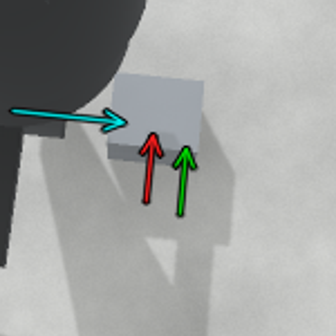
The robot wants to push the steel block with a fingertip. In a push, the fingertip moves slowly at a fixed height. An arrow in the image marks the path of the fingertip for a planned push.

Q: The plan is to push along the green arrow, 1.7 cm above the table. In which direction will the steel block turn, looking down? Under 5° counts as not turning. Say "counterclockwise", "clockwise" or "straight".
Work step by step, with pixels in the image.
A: The push goes from (180, 214) to (186, 148).
In the image, it goes mostly up.
The center of mass is at (154, 121).
The push's line passes right of the center of mass.
Pushing up, right of the center of mass, turns it counterclockwise.
Answer: counterclockwise
